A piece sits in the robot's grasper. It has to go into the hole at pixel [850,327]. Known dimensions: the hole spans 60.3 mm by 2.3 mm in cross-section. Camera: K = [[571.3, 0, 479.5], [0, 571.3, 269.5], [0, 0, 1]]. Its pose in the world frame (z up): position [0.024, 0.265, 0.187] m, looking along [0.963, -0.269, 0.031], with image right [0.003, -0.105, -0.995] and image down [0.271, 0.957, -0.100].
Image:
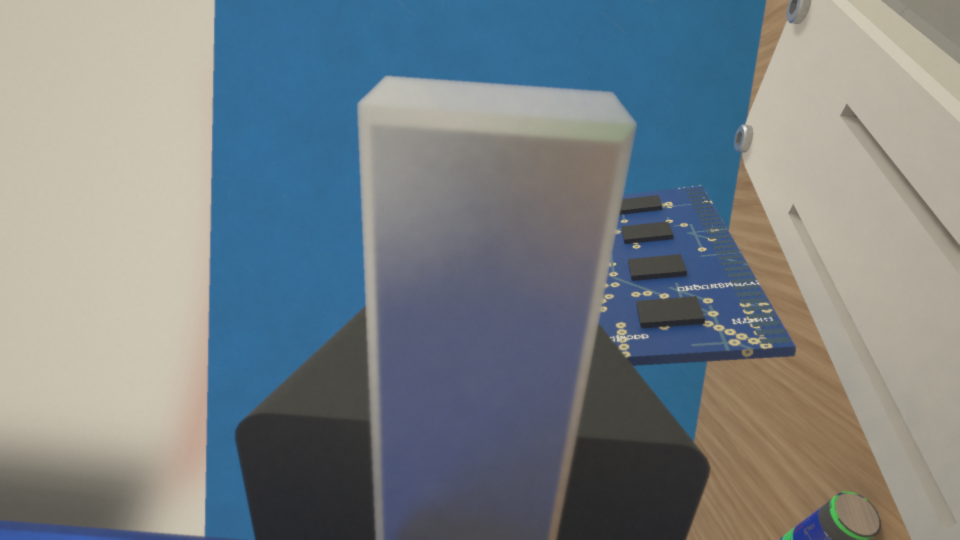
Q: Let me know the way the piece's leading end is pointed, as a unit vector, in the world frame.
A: [-0.22, -0.14, -0.97]

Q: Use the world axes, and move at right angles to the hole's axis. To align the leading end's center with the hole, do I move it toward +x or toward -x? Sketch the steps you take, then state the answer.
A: Move toward the bottom of the picture ≈ 10.9 mm, along [0.29, 0.96, 0.00]
Move further from the camera ≈ -12.9 mm, along [0.96, -0.29, 0.00]
x: 10.9 × 0.29 + -12.9 × 0.96 = -9.2 mm
Answer: -x

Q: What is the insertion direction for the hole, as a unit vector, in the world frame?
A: [0.00, 0.00, -1.00]

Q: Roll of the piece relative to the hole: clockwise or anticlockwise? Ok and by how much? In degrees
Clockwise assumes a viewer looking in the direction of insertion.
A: Anticlockwise, 15°

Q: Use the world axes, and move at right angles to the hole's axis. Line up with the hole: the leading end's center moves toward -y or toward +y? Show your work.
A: Move toward the bottom of the picture ≈ 10.9 mm, along [0.29, 0.96, 0.00]
Move further from the camera ≈ -12.9 mm, along [0.96, -0.29, 0.00]
y: 10.9 × 0.96 + -12.9 × -0.29 = 14.2 mm
Answer: +y

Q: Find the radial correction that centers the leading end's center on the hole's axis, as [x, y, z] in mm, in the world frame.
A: [-9.1, 14.2, 0.0]

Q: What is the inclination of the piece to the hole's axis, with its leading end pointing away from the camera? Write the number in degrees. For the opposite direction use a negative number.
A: -10

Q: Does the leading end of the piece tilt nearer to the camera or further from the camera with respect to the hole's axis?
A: Nearer

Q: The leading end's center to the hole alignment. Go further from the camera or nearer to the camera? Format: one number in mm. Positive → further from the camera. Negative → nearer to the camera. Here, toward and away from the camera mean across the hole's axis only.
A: -12.9

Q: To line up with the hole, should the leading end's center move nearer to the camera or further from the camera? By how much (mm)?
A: Nearer, 12.9 mm

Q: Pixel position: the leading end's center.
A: (737, 249)

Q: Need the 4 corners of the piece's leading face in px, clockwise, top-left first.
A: (703, 186), (794, 342), (793, 351), (703, 193)

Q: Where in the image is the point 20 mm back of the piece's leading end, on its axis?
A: (620, 260)

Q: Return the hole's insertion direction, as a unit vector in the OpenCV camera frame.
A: [0.99, 0.10, -0.03]

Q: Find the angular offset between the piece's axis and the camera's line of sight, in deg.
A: 77°

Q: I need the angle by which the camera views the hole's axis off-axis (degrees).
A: 59°

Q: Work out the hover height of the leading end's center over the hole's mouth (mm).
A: 13.0 mm

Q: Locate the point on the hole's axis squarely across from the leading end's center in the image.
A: (764, 319)

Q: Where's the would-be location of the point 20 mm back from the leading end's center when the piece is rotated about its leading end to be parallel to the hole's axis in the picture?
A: (623, 237)

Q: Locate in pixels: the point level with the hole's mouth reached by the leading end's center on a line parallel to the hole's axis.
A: (812, 256)
